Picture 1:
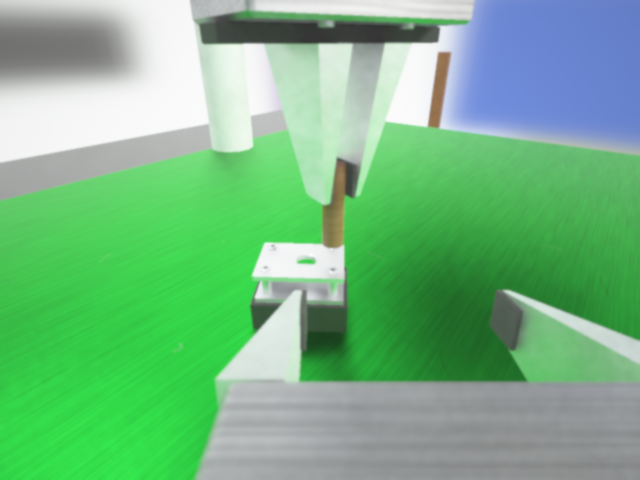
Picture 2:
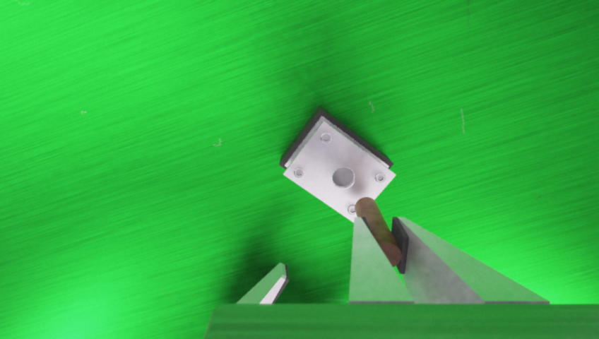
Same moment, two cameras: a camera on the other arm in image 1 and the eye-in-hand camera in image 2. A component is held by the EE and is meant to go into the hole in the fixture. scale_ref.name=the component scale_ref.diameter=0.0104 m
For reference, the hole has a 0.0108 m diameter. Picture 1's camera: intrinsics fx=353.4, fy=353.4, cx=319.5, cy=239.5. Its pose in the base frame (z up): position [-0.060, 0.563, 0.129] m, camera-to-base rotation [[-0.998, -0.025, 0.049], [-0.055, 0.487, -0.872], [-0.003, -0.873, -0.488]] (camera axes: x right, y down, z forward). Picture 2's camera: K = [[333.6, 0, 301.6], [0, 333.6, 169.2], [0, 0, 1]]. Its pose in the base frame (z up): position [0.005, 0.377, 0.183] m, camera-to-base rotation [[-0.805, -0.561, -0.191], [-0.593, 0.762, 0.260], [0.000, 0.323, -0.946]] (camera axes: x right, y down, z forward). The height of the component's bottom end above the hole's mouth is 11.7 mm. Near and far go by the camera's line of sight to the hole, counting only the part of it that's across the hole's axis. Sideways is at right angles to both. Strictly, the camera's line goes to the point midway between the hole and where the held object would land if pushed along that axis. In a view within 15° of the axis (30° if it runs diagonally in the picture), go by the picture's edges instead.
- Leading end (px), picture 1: (332, 243)
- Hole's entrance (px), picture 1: (306, 259)
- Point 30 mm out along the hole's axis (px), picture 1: (304, 206)
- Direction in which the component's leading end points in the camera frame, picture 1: [0.00, 0.87, 0.49]
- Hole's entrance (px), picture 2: (343, 178)
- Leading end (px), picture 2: (365, 207)
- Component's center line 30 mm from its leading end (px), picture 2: (380, 241)
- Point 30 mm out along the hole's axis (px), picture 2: (352, 204)
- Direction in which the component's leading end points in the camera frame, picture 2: [0.00, -0.32, 0.95]
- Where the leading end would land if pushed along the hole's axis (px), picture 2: (361, 197)
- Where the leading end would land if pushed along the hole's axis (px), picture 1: (332, 263)

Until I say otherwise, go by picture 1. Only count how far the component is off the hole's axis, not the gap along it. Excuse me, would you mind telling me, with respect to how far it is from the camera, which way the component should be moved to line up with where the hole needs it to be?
Farther from the camera

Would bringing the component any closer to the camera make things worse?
Yes

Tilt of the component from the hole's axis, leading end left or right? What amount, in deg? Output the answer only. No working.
0°
